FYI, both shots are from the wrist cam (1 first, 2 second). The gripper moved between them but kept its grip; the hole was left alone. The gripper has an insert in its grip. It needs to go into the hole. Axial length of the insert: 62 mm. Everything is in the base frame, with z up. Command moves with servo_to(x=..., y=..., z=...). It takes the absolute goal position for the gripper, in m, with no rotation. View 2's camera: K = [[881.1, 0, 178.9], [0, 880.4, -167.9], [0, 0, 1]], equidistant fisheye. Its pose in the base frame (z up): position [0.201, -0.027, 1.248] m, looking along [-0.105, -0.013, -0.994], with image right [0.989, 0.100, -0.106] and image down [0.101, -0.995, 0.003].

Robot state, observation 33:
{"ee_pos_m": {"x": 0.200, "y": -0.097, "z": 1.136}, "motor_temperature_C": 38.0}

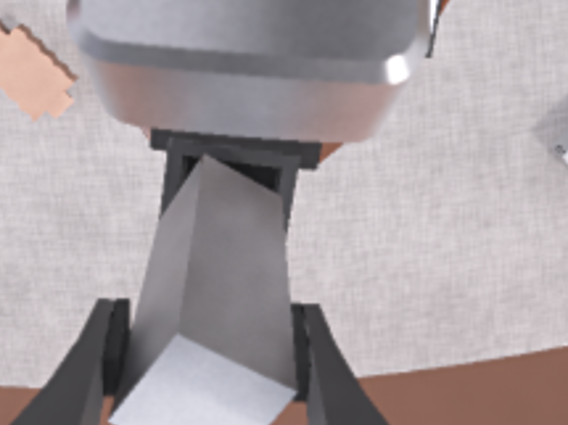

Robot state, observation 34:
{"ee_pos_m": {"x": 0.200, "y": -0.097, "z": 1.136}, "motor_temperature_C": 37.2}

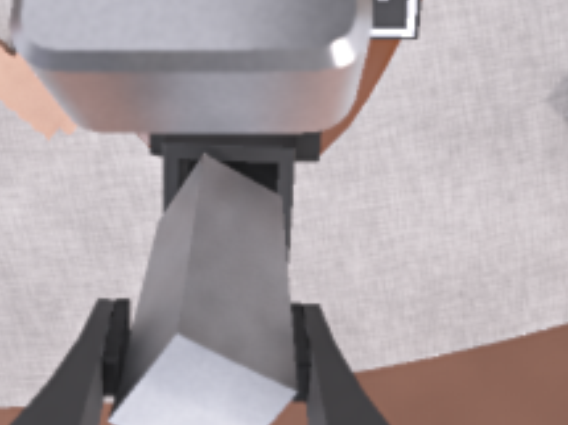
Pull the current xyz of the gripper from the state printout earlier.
{"x": 0.200, "y": -0.097, "z": 1.136}
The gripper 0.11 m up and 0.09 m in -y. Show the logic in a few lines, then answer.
Now at {"x": 0.200, "y": -0.097, "z": 1.136}
Move by {"x": 0.000, "y": -0.090, "z": 0.110}
x: 0.200 + 0.000 = 0.200
y: -0.097 - 0.090 = -0.187
z: 1.136 + 0.110 = 1.246
Final answer: servo_to(x=0.200, y=-0.187, z=1.246)
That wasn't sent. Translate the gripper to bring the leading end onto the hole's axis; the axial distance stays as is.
servo_to(x=0.201, y=-0.099, z=1.136)
